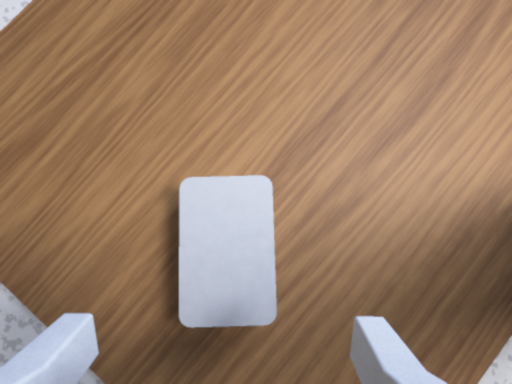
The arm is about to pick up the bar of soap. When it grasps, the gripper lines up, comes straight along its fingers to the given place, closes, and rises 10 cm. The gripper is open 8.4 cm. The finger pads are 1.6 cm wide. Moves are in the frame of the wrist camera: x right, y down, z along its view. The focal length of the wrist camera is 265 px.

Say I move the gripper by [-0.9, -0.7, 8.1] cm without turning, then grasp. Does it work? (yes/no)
yes

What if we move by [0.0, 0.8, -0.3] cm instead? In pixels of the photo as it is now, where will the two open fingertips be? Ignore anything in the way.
[89, 366] and [355, 369]

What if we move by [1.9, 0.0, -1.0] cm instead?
[140, 353] and [429, 356]
